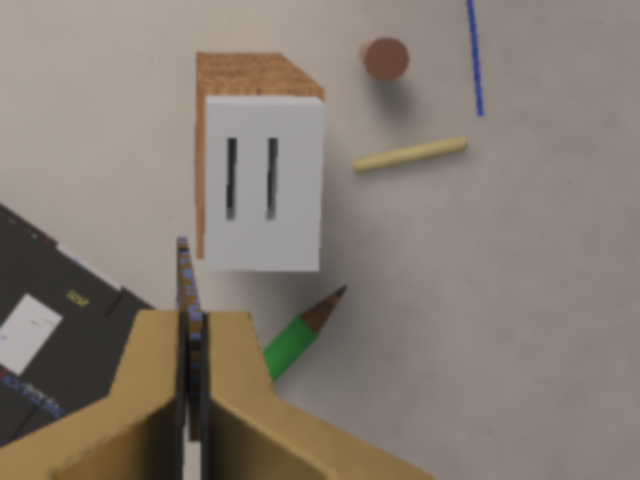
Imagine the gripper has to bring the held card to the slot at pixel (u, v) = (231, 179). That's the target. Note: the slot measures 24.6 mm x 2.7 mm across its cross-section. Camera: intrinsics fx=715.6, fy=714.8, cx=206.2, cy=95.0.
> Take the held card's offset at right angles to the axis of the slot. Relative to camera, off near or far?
Far
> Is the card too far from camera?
Yes
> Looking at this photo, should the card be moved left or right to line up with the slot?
It should be moved right.
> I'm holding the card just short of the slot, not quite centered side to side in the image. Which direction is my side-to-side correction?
Rightward.
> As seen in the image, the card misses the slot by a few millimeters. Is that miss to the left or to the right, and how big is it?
To the left, 14 mm
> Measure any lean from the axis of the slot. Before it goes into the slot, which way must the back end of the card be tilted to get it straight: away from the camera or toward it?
The back end must be tilted 3.3° toward the camera.
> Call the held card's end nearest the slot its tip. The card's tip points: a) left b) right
a
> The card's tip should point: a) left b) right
b
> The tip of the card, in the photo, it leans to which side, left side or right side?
left
